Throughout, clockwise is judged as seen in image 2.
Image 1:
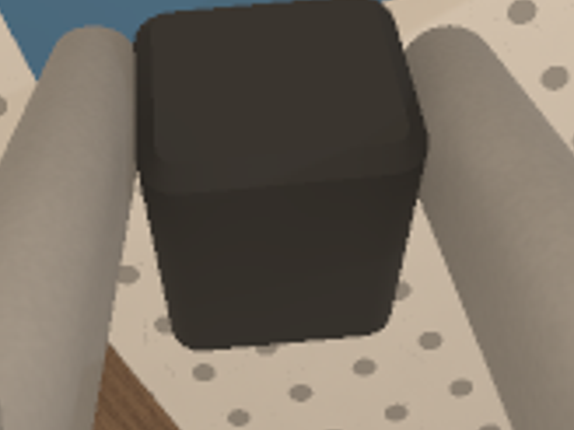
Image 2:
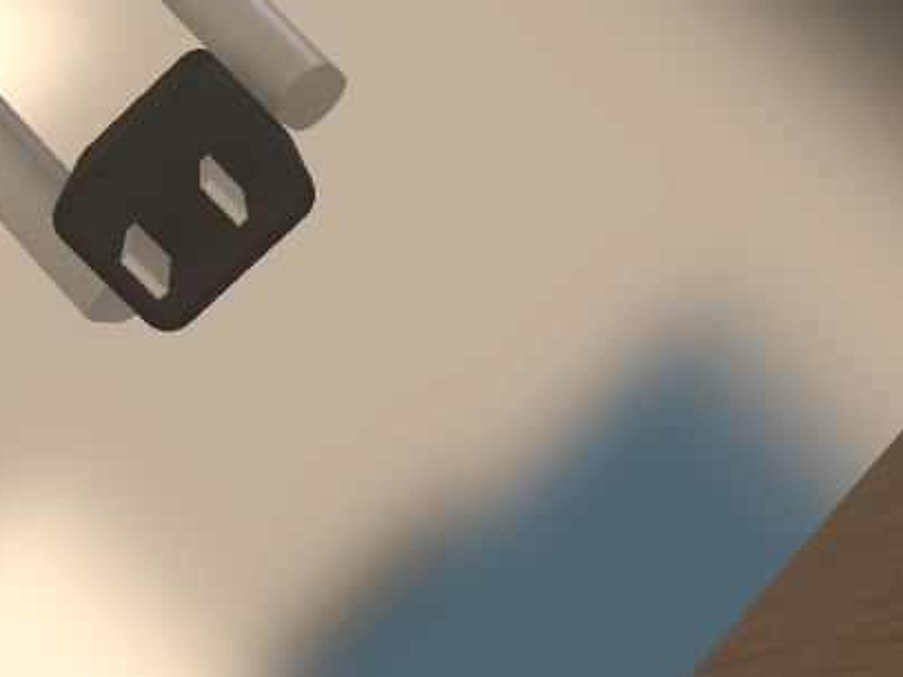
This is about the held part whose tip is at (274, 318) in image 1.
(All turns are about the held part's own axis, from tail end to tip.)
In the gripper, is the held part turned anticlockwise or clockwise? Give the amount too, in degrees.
clockwise, 4°
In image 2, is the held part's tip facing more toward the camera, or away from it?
toward
